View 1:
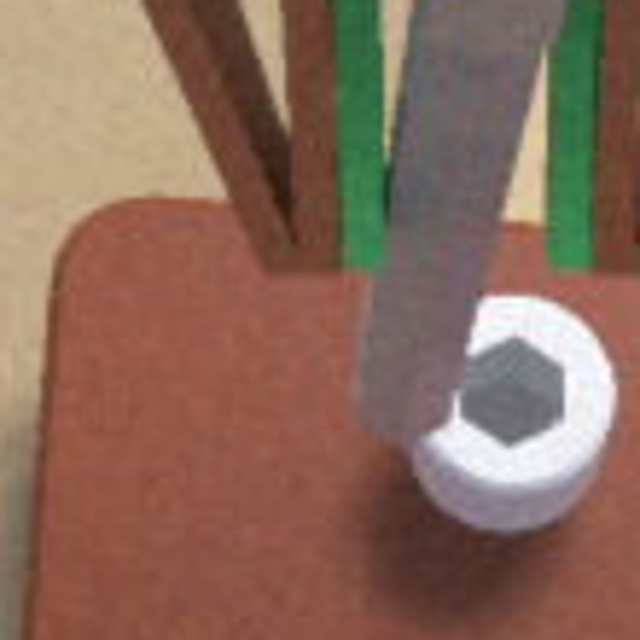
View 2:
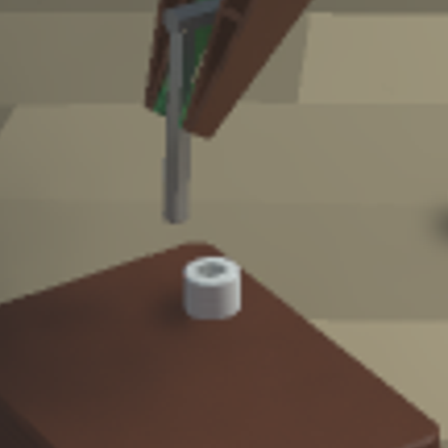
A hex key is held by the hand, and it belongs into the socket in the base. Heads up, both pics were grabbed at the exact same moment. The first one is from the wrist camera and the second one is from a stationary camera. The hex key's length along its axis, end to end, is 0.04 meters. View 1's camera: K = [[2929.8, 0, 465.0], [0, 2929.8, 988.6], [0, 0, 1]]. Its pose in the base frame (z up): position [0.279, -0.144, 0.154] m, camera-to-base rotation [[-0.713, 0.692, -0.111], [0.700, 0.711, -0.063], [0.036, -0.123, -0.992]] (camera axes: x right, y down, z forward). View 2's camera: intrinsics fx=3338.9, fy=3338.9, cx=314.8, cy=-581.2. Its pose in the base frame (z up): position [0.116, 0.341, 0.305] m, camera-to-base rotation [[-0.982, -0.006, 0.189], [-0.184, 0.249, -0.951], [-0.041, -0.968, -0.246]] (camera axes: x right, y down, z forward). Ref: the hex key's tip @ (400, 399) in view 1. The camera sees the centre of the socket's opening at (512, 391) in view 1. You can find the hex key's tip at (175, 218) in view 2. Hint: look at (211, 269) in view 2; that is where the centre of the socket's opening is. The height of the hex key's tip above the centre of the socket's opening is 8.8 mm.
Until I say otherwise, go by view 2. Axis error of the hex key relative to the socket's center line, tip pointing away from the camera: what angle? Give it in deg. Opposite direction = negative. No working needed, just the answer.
1.3
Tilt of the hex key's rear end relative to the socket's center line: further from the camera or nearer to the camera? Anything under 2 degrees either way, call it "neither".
neither
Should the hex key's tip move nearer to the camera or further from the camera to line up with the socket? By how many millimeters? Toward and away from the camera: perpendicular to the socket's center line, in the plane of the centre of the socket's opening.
2.9 mm nearer
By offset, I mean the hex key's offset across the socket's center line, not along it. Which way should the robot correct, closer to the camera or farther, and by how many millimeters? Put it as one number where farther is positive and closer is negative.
-2.9 mm
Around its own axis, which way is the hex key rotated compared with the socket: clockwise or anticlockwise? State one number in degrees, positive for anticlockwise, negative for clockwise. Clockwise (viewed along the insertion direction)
3.5
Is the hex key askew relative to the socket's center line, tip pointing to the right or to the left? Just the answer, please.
left
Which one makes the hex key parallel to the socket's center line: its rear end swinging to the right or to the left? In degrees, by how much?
5.0 degrees left
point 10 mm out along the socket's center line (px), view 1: (524, 318)
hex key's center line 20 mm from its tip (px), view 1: (442, 198)
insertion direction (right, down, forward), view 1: [-0.04, 0.12, 0.99]
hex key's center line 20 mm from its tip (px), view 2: (179, 113)
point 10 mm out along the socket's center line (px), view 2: (208, 217)
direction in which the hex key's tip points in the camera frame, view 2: [-0.05, 0.96, 0.26]
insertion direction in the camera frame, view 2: [0.04, 0.97, 0.25]
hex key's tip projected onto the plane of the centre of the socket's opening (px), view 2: (177, 264)
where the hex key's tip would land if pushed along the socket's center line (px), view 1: (398, 459)
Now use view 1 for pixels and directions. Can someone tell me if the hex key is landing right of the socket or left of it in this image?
It's landing left of it.
